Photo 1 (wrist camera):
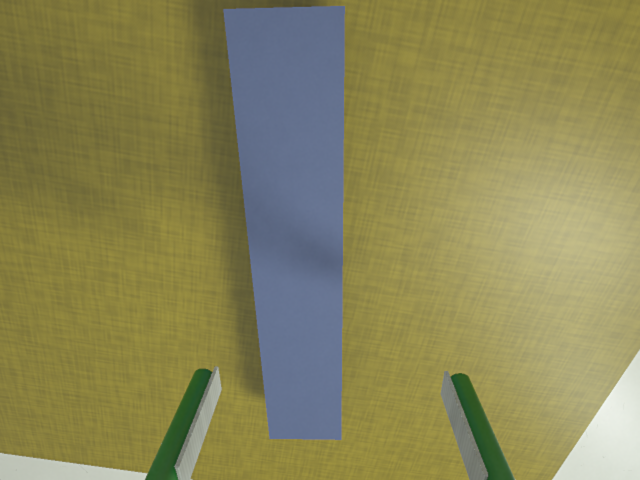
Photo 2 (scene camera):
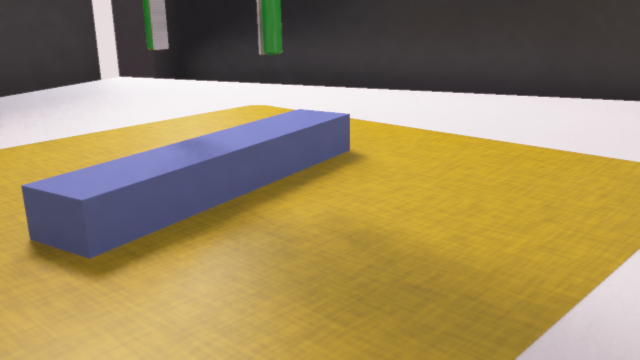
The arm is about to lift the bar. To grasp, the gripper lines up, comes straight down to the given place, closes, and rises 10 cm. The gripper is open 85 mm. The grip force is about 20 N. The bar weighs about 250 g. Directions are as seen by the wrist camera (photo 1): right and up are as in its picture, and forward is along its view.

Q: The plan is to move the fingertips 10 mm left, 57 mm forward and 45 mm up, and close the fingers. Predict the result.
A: It's held firmly, and lifts cleanly.

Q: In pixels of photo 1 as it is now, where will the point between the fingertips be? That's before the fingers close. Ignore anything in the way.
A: (308, 256)

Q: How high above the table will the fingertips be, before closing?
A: 9 mm

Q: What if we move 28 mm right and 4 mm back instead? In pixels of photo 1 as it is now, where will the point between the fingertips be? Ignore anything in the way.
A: (405, 384)

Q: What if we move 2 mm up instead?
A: (330, 376)

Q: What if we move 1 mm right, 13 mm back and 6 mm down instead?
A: (334, 410)

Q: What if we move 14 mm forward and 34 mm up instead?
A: (329, 286)
